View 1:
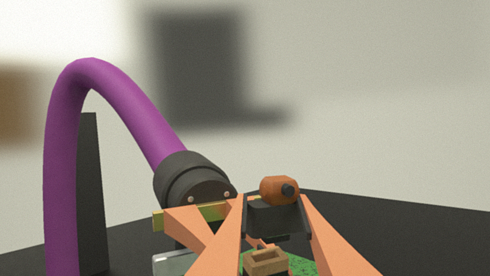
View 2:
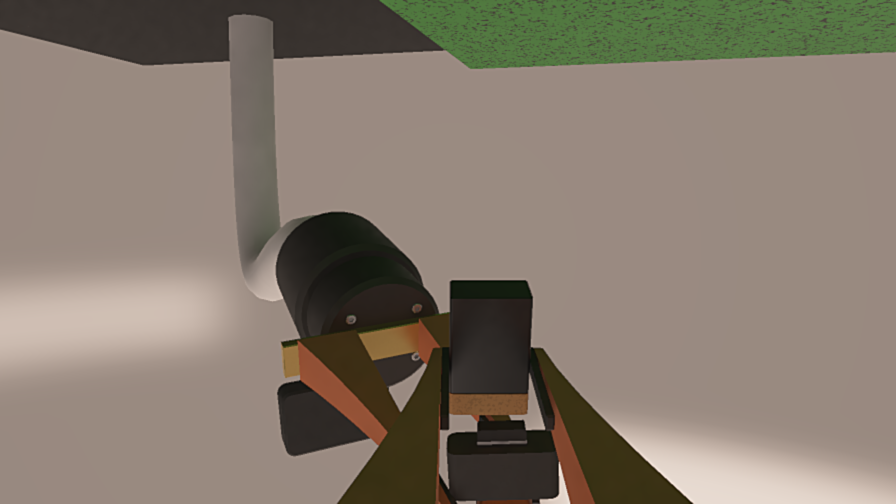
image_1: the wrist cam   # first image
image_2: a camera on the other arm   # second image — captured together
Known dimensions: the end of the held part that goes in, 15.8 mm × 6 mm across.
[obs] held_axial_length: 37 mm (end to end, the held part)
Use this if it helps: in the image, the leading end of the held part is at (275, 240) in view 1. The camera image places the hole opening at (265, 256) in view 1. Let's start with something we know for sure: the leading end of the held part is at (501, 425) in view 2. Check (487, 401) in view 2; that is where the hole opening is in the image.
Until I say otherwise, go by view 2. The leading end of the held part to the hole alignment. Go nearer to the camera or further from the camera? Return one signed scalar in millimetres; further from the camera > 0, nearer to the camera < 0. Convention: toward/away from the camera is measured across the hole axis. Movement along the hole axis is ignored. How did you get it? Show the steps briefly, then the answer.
View 2: tip at (501, 425), hole at (487, 401)
View 1: tip at (275, 240), hole at (265, 256)
Let g be the gap along the axis, d the offset away from view 2's camera, and s the offset to the right in view 2
s ≈ 4.7 mm
In view 2 it looks 7.3 mm out along the axis: 0.84 g - 0.55 d + 0.01 s = 7.3
In view 1 it looks 5.1 mm across the axis (right is positive): 0.55 d + 0.83 s = 5.1
Solving: g = 10.1 mm, d = 2.2 mm
So: -2.2
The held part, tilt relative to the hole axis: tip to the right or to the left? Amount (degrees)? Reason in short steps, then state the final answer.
Tip at (501, 425)
20 mm back along its center line: (503, 477)
If it were straight, that would be at (499, 475)
The difference has a component of 3.7 px to the right
At about 2.98 px/mm, that's 3.7 / 2.98 = 1.2 mm
Its back end leans asin(1.2 / 20) = 3° that way, so its tip points to the left
So: 3 deg left
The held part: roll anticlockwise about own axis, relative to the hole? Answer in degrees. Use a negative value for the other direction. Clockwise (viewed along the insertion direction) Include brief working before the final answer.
Across its tip, its midline runs from (478, 425) to (524, 424)
Matched to the hole, that would run from (478, 426) to (524, 424)
So it's rolled about 2° anticlockwise
So: +2
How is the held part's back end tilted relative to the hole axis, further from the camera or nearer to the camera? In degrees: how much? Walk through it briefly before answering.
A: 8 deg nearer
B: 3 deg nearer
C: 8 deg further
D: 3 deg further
Tip at (501, 425)
20 mm back along its center line: (503, 477)
If it were straight, that would be at (499, 475)
The difference has a component of 2.1 px nearer to the camera
At about 2.04 px/mm, that's 2.1 / 2.04 = 1.0 mm
Its back end leans asin(1.0 / 20) = 3° that way, so its tip points further from the camera
So: B
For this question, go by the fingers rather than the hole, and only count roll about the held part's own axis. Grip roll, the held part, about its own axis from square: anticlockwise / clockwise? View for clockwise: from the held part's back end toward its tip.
anticlockwise
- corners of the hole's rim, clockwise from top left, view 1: (251, 256), (275, 250), (280, 256), (255, 262)
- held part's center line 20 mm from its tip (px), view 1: (277, 207)
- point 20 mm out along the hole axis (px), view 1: (267, 224)
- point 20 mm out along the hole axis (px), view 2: (486, 454)
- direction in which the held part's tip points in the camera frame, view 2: [-0.06, -0.96, -0.26]
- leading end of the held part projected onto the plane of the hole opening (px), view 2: (502, 398)
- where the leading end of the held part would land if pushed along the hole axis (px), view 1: (274, 255)
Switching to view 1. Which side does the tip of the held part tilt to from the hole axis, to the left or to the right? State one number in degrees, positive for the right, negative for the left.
-1
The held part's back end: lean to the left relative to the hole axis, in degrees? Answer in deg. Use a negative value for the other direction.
-1
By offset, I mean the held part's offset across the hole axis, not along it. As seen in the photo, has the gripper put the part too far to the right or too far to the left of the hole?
It has put it too far to the right.
